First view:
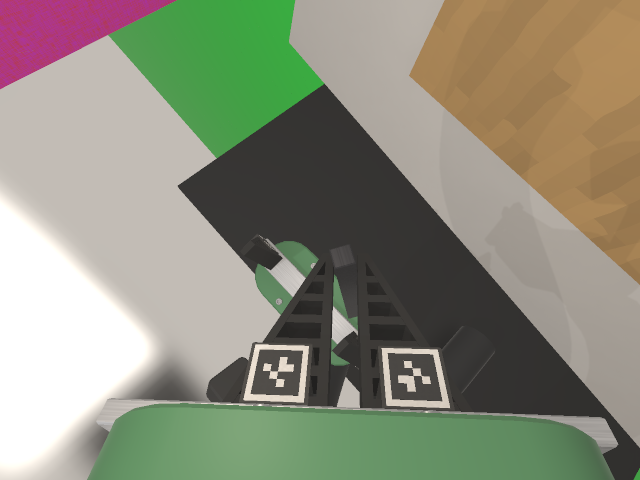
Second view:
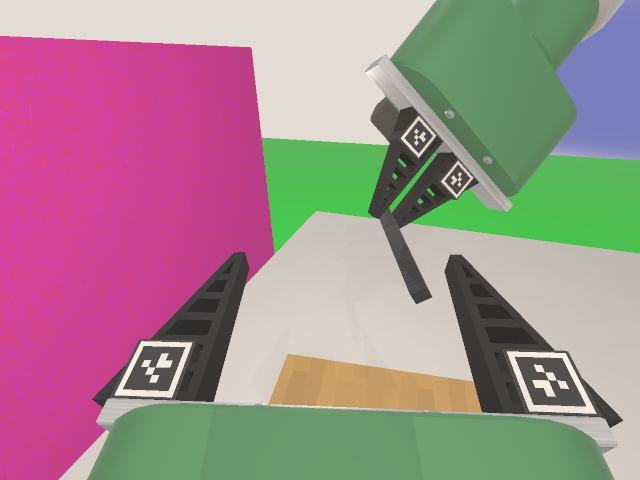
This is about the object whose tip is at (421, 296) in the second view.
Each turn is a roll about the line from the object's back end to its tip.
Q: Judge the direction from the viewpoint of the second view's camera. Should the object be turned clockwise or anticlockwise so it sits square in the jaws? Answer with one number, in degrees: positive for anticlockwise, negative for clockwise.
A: 16.1
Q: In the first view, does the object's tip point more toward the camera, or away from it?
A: away
